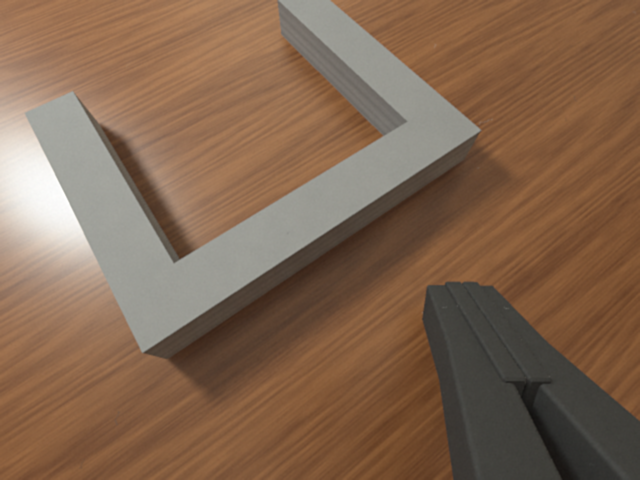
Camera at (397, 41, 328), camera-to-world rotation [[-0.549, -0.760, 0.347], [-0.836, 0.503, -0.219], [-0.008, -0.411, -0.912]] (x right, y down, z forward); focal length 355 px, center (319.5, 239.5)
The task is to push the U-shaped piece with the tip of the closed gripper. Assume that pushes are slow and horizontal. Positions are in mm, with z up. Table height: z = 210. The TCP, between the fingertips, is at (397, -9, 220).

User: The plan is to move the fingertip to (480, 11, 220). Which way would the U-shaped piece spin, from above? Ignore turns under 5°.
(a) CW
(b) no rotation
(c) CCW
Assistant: b
